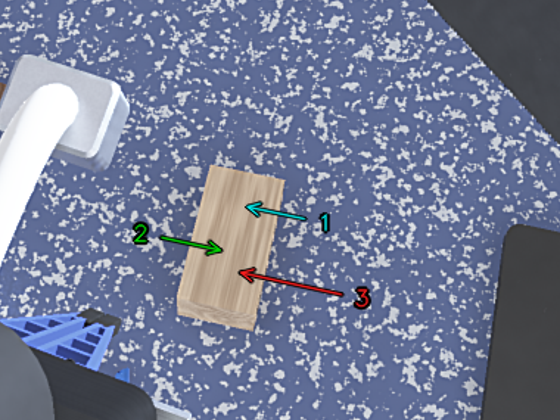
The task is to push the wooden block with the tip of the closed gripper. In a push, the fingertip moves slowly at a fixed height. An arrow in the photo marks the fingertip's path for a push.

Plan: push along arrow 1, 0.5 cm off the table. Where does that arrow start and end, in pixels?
From (304, 218) to (247, 206)

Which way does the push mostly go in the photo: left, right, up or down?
left

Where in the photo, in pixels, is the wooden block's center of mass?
(231, 247)

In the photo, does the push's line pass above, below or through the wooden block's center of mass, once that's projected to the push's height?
Above it

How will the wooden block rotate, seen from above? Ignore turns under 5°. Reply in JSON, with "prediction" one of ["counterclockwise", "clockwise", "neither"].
{"prediction": "counterclockwise"}
